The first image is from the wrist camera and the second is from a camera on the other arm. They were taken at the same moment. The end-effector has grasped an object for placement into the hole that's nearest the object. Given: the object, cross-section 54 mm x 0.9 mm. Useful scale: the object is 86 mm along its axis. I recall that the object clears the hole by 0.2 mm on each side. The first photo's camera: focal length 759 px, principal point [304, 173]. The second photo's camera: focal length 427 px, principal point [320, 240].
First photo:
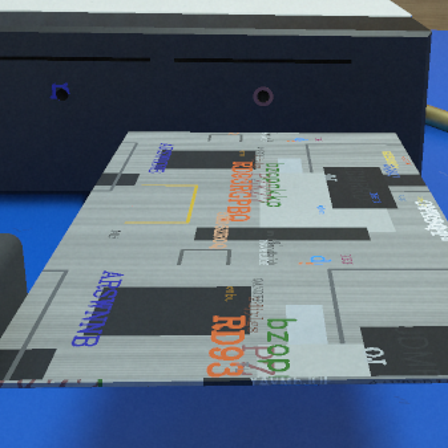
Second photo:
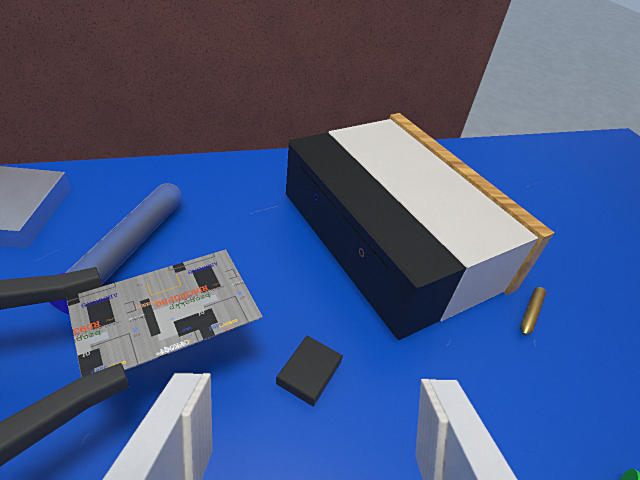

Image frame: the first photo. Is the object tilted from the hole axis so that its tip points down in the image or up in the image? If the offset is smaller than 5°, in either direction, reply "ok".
ok
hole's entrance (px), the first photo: [263, 60]
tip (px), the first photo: [263, 134]
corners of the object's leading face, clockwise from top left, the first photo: [135, 131], [388, 133], [388, 137], [135, 135]
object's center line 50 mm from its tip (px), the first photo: [262, 232]
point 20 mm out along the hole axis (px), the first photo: [263, 73]
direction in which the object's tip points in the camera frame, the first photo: [-0.05, -0.33, 0.94]
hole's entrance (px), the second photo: [364, 240]
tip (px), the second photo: [243, 281]
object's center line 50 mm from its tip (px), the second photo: [151, 312]
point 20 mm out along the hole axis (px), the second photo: [338, 249]
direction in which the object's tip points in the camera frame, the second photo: [0.87, -0.28, 0.41]
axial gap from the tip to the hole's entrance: 83 mm
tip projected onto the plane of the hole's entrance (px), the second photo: [364, 240]
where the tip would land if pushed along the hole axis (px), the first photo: [263, 60]
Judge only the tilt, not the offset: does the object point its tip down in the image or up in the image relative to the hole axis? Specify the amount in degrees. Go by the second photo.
up, 0.1°
